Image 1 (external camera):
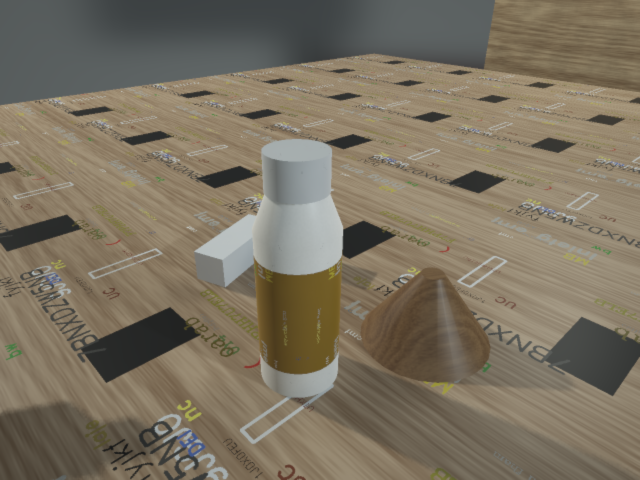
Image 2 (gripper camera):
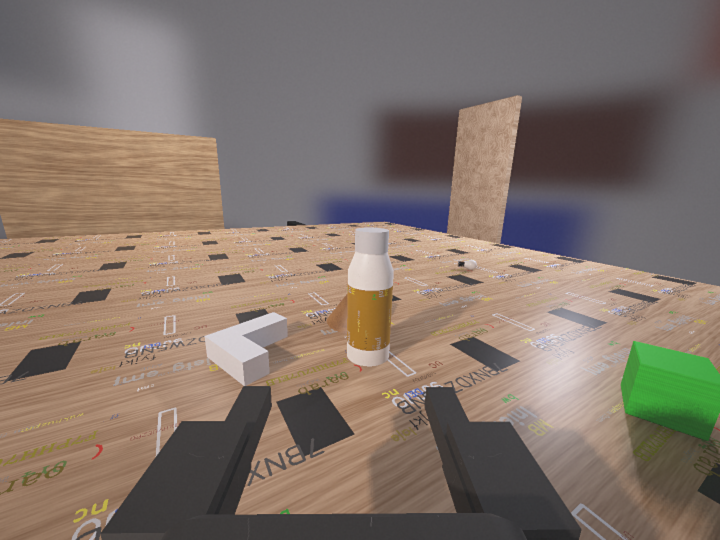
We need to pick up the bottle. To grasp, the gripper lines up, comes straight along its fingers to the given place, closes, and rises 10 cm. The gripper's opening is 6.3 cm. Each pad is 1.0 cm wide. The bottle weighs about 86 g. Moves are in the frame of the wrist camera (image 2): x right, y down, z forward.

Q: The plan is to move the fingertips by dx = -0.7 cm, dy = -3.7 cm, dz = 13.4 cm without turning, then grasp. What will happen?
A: A finger hits the bottle on the way in.

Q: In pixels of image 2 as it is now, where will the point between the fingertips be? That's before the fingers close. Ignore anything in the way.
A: [346, 287]

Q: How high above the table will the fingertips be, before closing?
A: 6.7 cm

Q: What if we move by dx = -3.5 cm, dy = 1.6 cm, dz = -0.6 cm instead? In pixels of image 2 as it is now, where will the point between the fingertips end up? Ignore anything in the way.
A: [259, 442]

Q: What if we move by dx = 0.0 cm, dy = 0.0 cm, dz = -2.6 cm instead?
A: [346, 428]

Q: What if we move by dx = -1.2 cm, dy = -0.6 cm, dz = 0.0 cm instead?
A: [320, 380]

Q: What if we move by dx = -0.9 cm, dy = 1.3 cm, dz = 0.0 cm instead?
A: [327, 427]

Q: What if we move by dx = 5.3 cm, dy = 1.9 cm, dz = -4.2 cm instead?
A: [537, 531]

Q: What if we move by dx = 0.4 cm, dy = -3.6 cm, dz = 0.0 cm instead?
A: [357, 309]

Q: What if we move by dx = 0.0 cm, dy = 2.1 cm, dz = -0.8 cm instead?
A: [348, 459]
